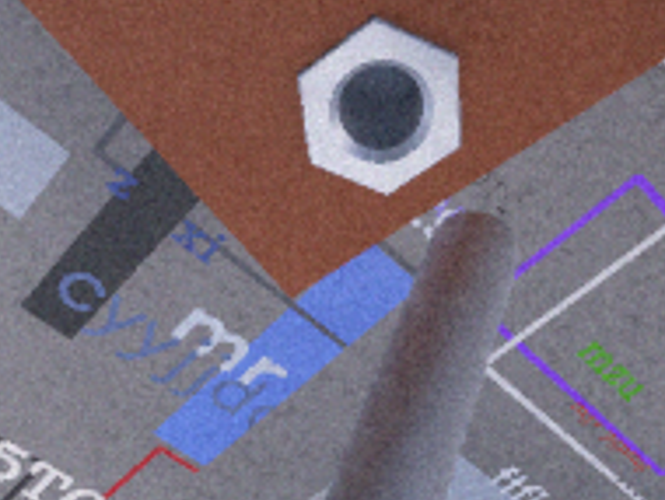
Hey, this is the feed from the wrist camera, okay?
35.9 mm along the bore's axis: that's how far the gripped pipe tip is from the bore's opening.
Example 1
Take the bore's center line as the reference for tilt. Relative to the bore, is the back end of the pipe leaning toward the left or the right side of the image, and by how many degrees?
Toward the left side, 15 degrees
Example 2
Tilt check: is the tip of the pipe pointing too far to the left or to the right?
right
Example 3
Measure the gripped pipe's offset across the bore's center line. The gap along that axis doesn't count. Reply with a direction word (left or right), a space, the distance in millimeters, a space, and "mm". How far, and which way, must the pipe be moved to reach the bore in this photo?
left 14 mm
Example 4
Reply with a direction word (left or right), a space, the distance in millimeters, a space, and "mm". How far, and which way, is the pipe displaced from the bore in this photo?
right 14 mm
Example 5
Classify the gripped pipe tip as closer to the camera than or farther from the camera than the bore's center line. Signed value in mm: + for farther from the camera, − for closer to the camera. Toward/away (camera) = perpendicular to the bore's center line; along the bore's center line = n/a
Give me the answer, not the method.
+8
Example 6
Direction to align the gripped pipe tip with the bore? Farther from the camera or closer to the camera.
Closer
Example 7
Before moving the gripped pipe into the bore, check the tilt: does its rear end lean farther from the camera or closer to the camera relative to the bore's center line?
Closer
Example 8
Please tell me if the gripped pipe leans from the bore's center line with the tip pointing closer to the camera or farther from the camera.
Farther
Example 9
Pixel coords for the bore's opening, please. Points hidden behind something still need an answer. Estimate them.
(381, 113)
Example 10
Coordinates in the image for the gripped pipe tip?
(473, 253)
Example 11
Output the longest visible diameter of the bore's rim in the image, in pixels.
87 px
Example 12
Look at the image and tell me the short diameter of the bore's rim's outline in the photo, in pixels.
83 px
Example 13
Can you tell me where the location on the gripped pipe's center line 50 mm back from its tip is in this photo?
(402, 452)
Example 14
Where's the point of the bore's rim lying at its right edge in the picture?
(424, 107)
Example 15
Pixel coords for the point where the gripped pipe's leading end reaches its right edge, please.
(519, 255)
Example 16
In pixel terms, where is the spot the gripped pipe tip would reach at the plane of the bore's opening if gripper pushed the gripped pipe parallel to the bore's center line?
(460, 142)
